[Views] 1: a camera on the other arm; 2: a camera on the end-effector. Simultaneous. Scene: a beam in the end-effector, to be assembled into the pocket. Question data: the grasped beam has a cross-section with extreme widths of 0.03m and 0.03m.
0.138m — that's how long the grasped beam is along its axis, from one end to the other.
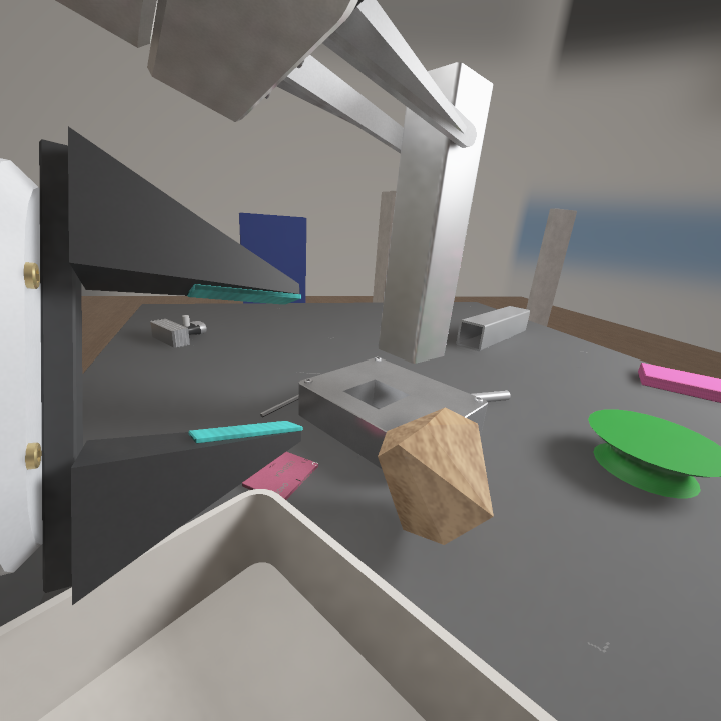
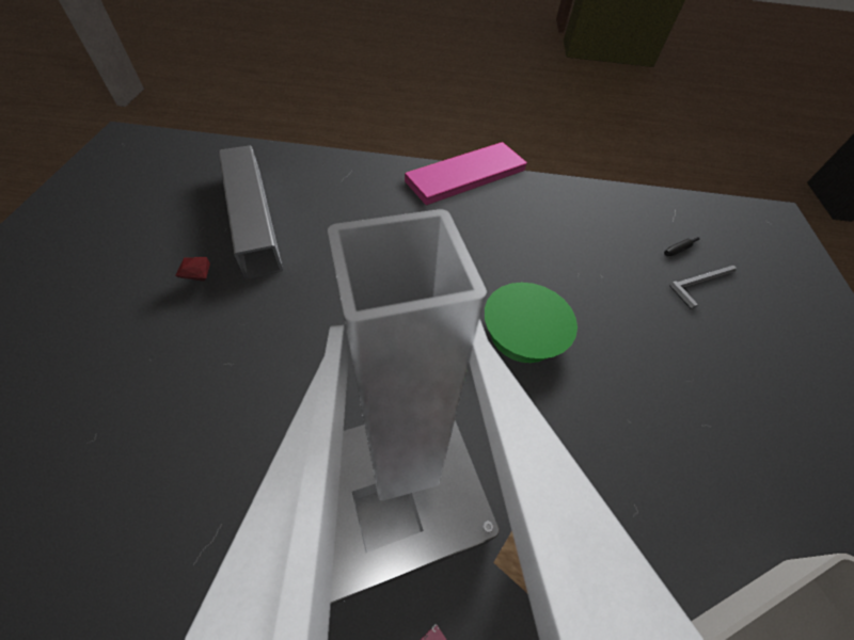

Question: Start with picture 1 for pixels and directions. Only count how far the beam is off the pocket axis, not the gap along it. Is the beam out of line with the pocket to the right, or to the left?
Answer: right
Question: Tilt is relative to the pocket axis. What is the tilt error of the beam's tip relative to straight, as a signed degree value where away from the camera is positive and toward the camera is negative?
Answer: -2°
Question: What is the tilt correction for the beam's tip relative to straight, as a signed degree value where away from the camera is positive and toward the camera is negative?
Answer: +2°
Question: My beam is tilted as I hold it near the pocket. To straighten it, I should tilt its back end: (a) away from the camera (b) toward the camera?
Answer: b
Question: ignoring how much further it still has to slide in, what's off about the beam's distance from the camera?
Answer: it's too far
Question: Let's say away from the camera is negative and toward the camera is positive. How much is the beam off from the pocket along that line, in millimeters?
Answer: -3.1 mm
